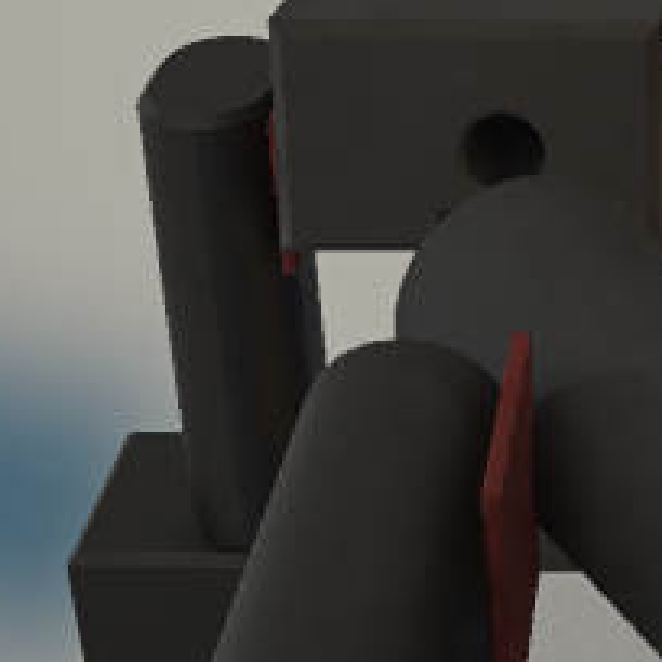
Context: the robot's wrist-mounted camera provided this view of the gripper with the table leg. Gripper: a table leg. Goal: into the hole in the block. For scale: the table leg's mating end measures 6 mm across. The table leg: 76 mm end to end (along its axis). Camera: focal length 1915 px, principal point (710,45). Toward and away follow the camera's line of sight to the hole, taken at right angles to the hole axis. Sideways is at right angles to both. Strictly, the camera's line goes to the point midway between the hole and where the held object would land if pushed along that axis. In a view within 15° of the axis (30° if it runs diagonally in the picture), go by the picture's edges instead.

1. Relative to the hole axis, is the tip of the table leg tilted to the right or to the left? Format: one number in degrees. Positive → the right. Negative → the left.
-24

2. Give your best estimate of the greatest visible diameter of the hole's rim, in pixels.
82

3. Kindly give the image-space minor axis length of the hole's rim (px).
77

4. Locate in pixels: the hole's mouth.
(503,155)

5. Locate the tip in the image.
(458,234)

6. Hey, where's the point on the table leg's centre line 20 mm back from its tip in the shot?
(544,324)

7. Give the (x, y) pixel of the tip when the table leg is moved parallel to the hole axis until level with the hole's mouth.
(473,195)

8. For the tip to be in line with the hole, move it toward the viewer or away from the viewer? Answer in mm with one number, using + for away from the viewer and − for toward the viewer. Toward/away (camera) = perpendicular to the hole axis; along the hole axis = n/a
-4

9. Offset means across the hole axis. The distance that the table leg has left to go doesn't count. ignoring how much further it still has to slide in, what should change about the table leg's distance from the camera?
make it closer

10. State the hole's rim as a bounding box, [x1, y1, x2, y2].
[462, 116, 543, 193]

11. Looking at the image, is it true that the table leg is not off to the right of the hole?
Yes

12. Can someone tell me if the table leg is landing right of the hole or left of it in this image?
It's landing left of it.

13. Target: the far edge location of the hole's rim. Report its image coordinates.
(489,191)

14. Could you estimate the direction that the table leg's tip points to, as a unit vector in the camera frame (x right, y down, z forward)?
[-0.43, -0.25, 0.87]

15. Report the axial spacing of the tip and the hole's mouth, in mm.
9
